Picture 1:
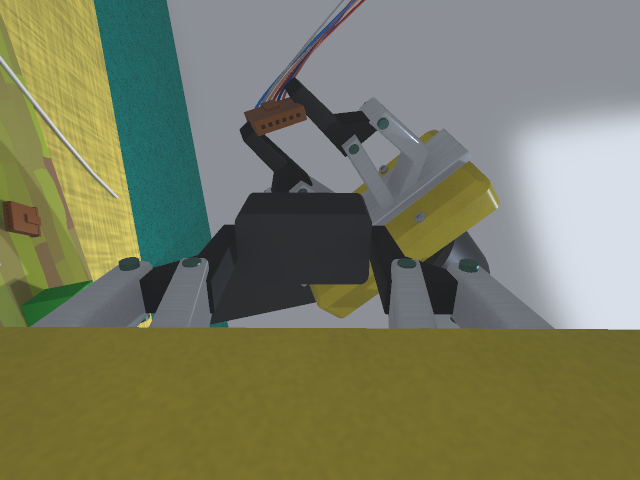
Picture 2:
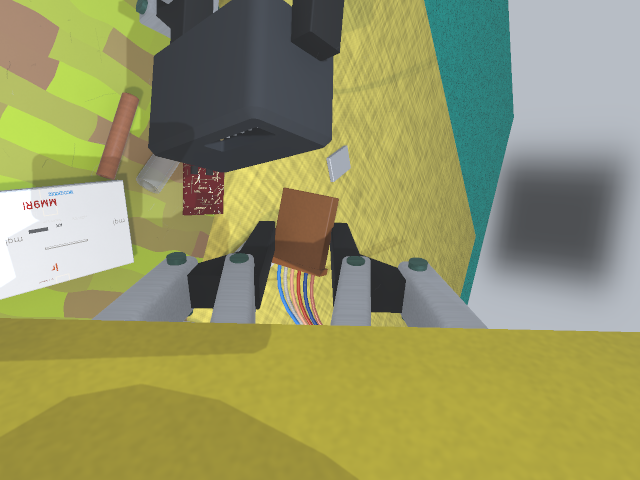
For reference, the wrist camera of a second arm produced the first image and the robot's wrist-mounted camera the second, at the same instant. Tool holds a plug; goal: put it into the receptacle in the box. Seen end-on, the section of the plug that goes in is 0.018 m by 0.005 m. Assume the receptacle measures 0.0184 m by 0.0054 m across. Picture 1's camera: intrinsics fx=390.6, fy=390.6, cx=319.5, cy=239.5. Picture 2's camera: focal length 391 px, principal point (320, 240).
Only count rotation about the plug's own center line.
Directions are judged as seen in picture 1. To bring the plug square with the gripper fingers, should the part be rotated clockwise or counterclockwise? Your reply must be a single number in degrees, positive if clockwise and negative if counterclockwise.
-26.0
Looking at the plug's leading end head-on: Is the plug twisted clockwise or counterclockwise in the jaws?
Clockwise
